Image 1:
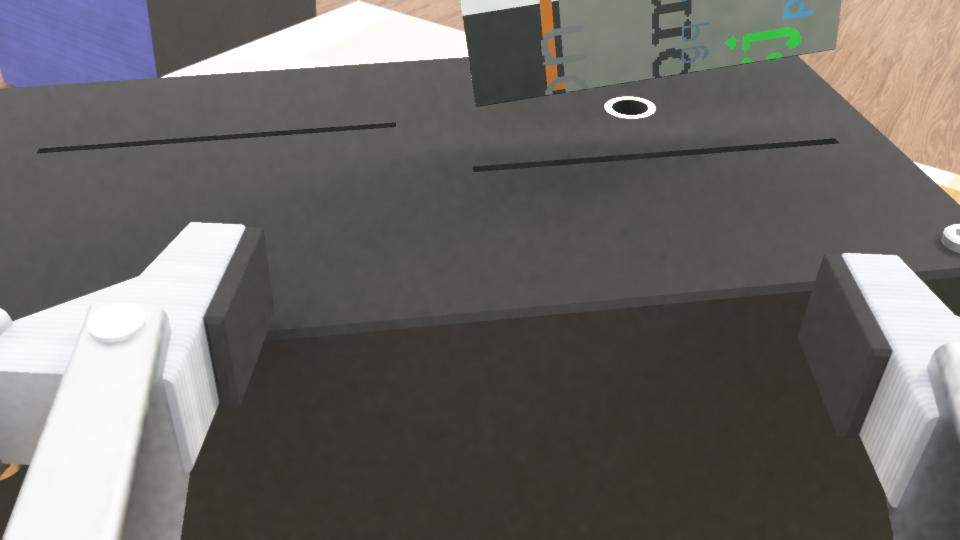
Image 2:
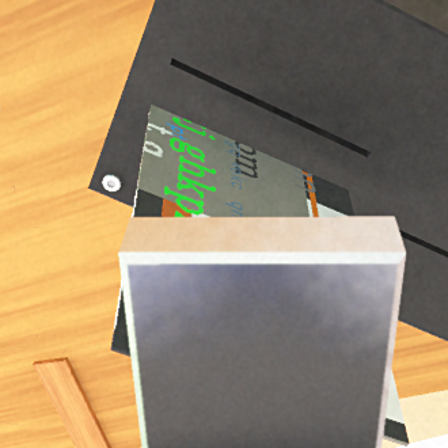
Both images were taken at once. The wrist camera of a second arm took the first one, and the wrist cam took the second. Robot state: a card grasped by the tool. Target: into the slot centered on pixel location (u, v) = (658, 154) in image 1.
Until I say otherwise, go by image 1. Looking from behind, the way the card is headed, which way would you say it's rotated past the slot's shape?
Clockwise.

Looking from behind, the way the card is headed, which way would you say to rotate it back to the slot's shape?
Counterclockwise.

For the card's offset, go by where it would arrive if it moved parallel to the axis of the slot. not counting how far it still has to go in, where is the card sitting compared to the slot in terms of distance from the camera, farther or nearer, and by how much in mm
farther, 8.1 mm

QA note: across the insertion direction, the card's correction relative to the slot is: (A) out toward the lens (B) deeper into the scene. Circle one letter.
A

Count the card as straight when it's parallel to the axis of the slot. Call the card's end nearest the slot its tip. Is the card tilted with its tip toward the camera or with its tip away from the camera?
It's tilted 2° with its tip away from the camera.

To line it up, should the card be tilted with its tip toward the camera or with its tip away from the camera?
Tilt it 2° with its tip toward the camera.

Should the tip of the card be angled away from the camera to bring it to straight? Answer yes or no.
no

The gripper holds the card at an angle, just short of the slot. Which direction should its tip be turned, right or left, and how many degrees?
Left, 6 degrees

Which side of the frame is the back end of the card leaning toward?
Left

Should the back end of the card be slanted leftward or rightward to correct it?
It should be slanted rightward.

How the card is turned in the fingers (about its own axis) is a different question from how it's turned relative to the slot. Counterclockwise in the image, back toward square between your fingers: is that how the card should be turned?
Yes

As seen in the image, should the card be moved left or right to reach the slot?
Right

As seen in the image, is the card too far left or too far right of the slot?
Too far left

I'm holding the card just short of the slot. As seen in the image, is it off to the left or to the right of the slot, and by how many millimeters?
To the left, 1.7 mm
